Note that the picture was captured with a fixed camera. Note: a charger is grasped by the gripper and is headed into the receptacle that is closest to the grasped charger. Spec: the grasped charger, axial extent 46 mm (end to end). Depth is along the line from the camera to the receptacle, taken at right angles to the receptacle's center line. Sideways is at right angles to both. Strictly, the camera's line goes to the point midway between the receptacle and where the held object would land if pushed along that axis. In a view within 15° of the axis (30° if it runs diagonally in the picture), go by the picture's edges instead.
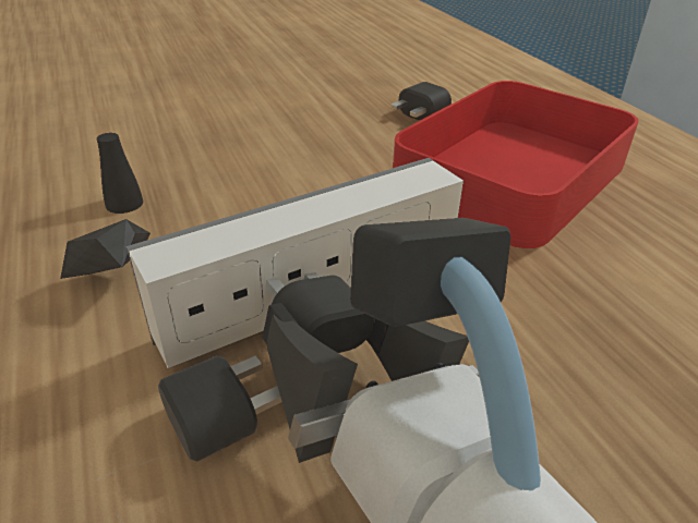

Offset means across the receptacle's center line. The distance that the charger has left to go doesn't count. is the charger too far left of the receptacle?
yes

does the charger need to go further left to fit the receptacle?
no

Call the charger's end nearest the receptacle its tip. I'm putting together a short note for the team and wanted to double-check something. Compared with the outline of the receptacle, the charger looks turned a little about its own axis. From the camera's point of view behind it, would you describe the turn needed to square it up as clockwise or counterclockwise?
Counterclockwise

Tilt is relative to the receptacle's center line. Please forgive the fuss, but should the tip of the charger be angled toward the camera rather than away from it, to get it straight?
No

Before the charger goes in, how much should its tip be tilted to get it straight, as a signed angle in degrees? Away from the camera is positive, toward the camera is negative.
+2.4°

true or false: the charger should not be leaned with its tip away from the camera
false
